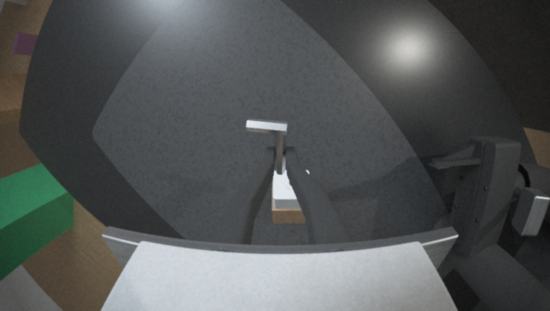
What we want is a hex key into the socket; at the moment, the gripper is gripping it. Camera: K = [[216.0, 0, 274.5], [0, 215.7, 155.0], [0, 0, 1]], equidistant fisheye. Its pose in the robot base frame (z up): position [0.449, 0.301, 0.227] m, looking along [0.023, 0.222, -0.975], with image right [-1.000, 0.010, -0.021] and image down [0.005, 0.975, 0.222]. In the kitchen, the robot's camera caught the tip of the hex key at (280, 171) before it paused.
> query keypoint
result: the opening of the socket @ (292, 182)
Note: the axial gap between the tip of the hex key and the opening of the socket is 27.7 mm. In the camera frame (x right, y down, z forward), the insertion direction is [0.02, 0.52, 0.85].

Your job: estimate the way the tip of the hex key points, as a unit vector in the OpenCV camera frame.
[0.02, 0.52, 0.85]
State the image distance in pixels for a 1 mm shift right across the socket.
1.1
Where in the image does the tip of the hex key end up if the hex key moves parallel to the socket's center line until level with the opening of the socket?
(280, 185)
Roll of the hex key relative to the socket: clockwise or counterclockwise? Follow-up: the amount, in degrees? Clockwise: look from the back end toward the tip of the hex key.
Unclear from this view: somewhere between 30° clockwise and 1° counterclockwise. I'd look again from closer, or from another side.
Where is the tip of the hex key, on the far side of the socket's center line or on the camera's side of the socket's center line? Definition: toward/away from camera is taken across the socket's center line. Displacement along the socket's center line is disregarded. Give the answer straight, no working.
Camera's side
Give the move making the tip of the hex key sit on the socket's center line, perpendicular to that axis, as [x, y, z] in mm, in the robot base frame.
[-11.6, -1.8, -1.7]
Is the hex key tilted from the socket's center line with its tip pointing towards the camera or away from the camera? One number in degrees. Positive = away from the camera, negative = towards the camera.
0
